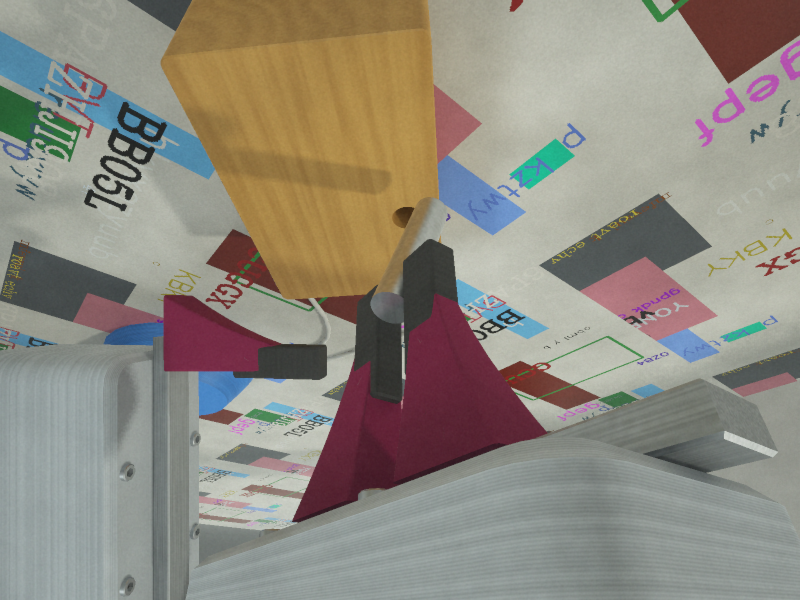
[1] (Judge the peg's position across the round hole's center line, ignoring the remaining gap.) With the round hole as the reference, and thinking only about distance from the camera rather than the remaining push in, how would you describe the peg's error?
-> Closer to the camera than the target
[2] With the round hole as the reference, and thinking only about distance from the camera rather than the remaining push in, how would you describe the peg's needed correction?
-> Further from the camera
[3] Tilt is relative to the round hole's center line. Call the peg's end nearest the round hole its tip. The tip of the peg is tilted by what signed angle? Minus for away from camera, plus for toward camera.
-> -14°
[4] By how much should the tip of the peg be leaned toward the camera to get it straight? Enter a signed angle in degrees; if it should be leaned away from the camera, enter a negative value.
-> 14°
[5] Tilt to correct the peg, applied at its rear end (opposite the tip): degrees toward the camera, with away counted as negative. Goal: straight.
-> -14°
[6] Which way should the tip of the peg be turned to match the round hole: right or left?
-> Left
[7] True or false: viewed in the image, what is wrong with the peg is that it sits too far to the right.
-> True
